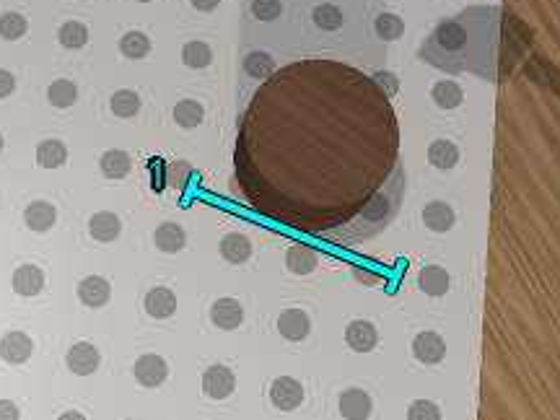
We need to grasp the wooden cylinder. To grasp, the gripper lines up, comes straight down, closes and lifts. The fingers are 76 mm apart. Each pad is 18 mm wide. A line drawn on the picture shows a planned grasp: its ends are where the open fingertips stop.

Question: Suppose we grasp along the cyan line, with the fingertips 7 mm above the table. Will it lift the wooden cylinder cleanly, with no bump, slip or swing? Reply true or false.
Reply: false
